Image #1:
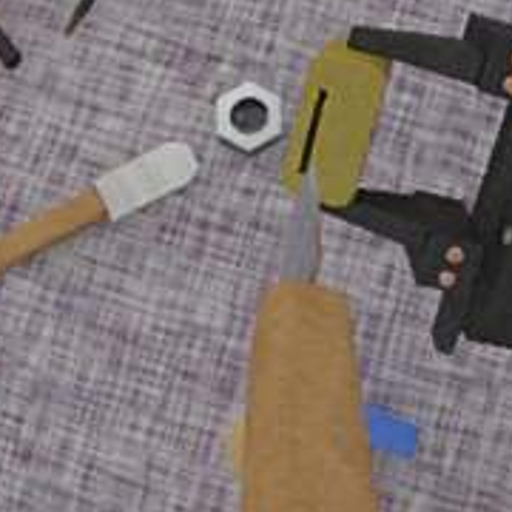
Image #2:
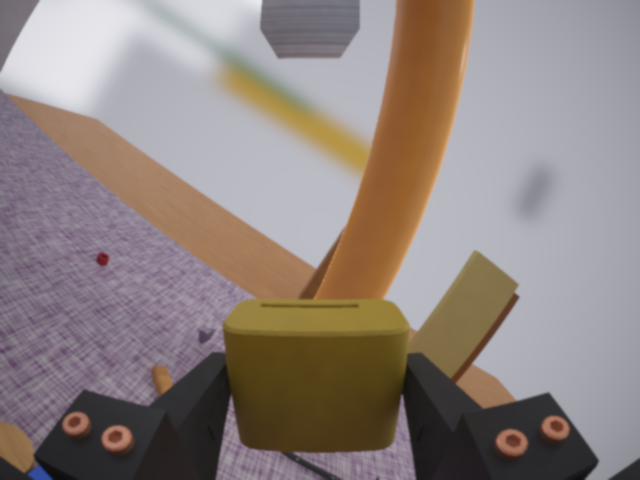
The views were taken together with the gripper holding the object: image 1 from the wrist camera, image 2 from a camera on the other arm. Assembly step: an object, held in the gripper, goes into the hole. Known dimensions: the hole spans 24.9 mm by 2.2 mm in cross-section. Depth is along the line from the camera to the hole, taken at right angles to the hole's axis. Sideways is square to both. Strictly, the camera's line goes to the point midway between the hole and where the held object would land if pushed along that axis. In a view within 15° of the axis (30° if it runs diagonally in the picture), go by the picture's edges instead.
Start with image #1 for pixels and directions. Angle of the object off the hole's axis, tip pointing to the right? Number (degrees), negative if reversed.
-8.6
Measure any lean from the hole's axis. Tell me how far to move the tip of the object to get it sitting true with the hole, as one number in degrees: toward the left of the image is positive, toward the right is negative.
-8.6°
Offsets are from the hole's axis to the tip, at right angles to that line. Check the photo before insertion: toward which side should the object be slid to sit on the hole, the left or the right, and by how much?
The left, 4.6 mm
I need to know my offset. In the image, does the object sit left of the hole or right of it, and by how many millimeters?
Right of it, 4.6 mm
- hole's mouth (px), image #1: (312, 133)
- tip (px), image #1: (296, 209)
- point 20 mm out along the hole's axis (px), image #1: (301, 152)
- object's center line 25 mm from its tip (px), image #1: (297, 256)
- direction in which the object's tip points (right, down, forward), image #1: [-0.09, -0.44, 0.89]
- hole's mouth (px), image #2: (309, 305)
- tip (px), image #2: (308, 57)
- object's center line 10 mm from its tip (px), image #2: (309, 20)
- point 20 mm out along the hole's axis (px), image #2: (308, 226)
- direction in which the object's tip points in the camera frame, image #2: [-0.02, 0.96, 0.28]
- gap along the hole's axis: 0.0603 m
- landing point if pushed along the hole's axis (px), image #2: (309, 312)
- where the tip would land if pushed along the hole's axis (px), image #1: (328, 137)
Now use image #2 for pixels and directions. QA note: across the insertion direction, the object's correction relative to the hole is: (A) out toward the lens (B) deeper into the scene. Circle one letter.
B
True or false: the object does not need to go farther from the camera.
False
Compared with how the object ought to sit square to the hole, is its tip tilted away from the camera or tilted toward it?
Away from the camera
